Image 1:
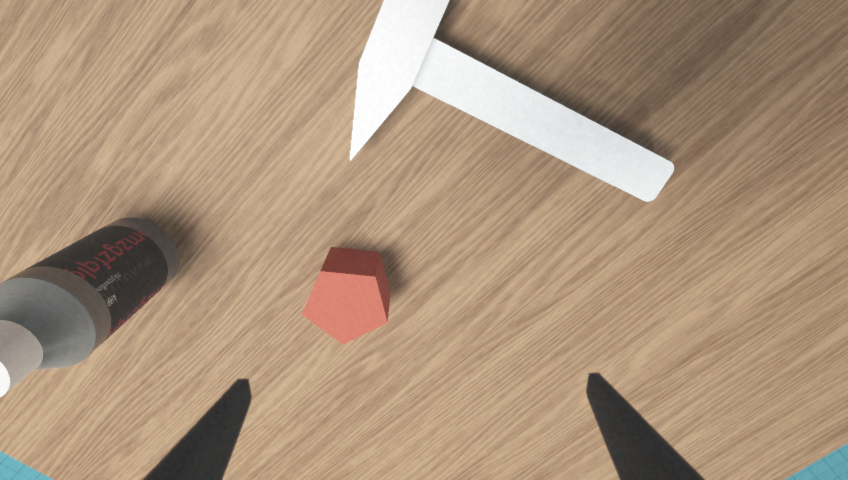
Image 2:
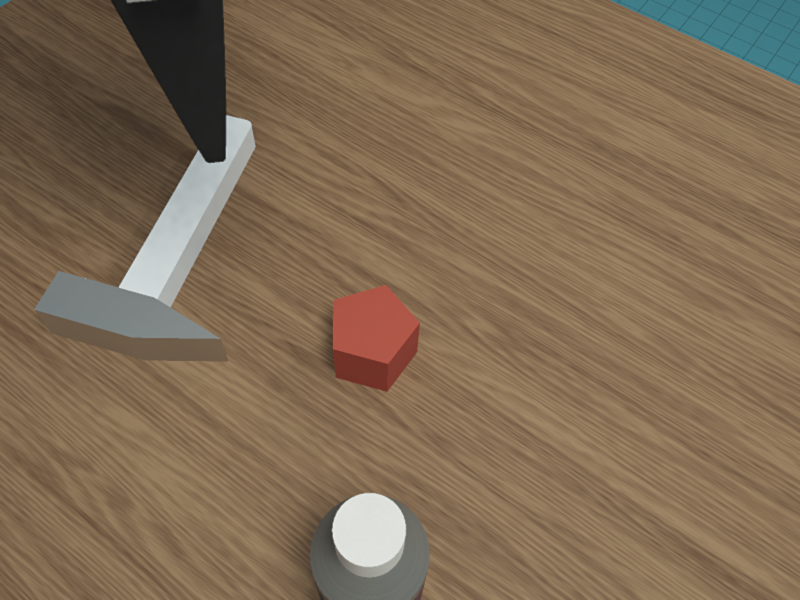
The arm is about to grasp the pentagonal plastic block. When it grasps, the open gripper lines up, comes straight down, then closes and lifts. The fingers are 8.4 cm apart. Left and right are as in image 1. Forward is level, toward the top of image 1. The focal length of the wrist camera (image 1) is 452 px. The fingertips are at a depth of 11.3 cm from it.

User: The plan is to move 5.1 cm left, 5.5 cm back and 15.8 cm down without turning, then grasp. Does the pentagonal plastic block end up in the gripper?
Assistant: Yes

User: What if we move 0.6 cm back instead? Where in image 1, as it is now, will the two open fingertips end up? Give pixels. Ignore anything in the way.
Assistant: [253, 405] and [584, 399]
